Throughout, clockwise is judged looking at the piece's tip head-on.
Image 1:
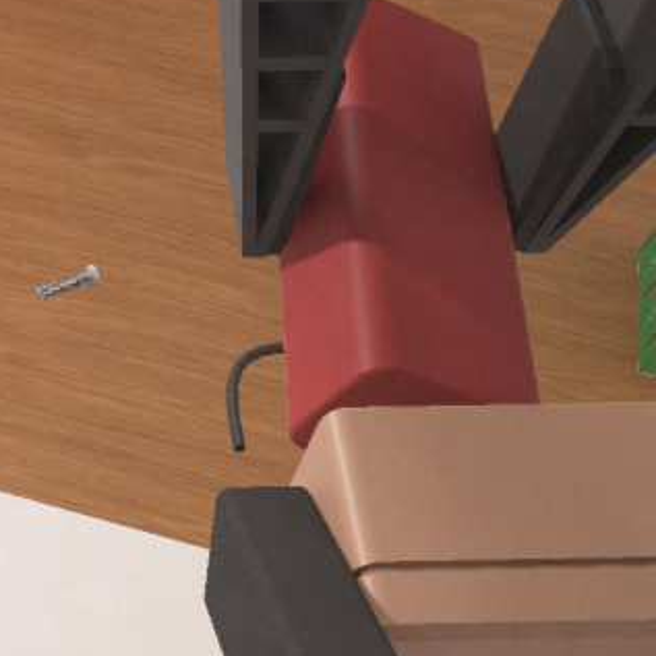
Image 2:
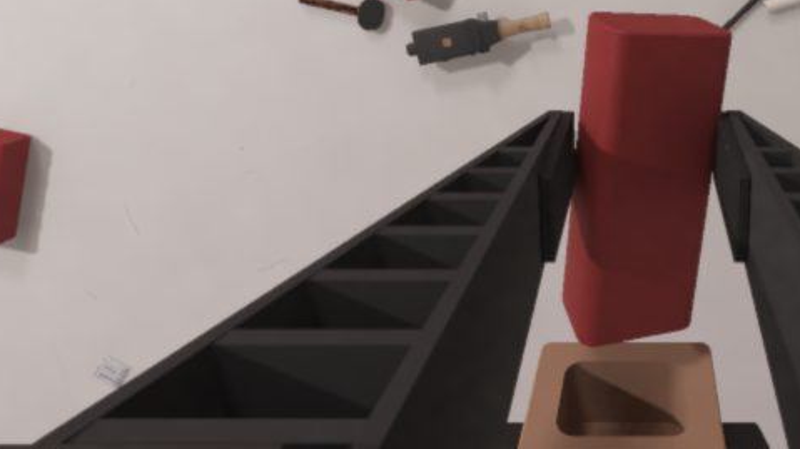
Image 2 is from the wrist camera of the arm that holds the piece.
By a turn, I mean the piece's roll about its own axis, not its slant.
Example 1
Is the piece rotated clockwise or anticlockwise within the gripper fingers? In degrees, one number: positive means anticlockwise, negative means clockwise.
-22
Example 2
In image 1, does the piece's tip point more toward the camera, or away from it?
Toward
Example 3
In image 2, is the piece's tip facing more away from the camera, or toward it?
Away
